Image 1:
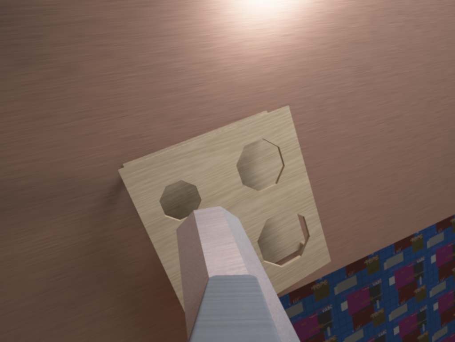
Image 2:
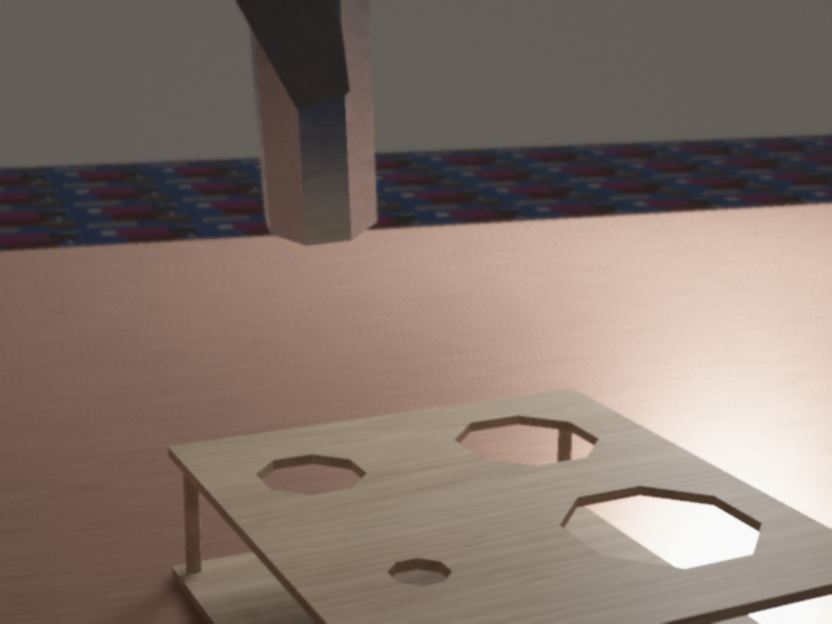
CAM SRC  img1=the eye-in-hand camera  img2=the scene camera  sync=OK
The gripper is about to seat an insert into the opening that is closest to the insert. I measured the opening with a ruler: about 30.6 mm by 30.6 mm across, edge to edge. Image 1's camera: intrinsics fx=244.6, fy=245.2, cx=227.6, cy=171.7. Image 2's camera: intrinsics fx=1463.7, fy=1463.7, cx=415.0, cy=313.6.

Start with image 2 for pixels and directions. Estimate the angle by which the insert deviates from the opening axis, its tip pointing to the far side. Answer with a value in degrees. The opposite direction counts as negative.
16.8
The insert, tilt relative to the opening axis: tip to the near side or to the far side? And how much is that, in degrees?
Far side, 16.8 deg
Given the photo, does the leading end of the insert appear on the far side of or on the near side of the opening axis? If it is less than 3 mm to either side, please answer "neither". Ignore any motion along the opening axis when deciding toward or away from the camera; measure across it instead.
neither
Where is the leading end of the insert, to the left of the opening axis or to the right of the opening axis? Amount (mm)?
Right, 3.0 mm
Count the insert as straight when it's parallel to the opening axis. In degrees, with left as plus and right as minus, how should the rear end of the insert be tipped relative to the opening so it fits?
-2.8°
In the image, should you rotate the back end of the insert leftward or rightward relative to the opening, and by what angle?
Rightward, 2.8°
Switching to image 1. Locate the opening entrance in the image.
(180, 200)
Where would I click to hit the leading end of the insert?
(208, 234)
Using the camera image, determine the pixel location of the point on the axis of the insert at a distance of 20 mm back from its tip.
(217, 264)
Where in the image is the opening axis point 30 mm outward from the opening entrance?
(187, 211)
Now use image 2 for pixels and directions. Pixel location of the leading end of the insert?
(320, 217)
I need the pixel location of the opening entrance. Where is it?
(311, 473)
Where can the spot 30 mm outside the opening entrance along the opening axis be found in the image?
(310, 377)
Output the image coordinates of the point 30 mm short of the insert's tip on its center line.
(314, 121)
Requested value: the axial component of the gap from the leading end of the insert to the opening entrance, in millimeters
77.2 mm
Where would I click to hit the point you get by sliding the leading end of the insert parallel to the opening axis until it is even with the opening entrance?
(321, 471)
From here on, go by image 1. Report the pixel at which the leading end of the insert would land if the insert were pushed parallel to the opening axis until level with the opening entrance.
(184, 198)
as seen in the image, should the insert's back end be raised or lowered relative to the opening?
it should be raised.
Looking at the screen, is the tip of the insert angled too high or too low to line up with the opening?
Too high
